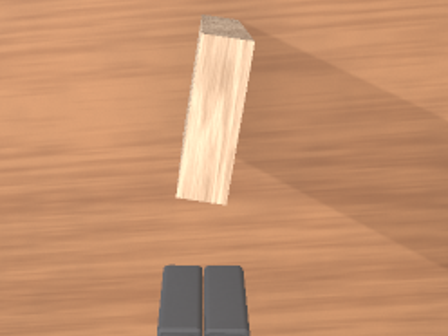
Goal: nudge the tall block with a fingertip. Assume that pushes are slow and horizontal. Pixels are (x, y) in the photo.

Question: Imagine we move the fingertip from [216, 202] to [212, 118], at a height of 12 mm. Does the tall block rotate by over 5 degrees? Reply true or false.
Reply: false
